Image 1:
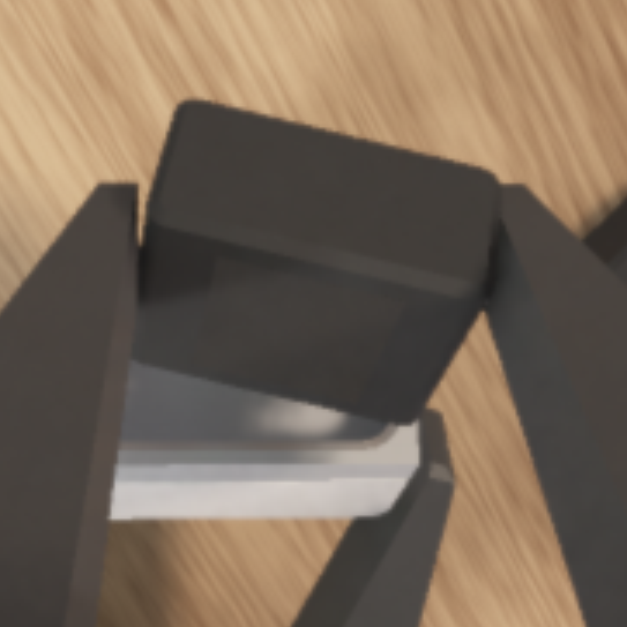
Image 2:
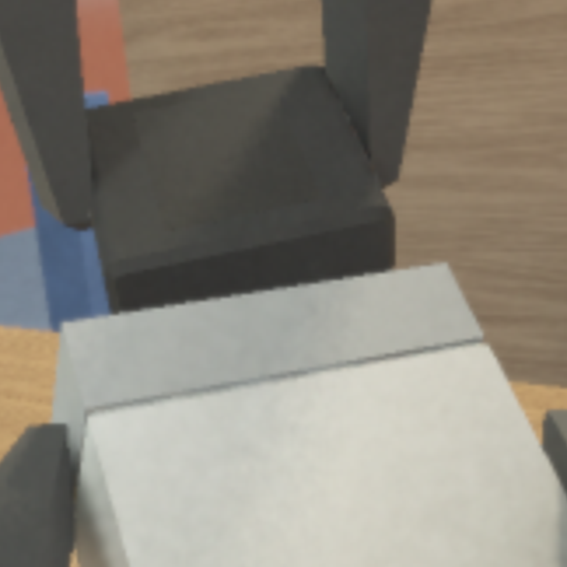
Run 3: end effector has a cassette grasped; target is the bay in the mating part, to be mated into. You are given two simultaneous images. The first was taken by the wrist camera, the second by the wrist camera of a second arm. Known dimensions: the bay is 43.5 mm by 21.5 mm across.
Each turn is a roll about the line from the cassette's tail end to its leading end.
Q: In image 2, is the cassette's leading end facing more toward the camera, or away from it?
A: Toward

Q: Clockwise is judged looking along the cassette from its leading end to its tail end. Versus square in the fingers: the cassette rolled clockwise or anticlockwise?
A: Anticlockwise

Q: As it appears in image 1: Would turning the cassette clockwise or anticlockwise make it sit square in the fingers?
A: Anticlockwise
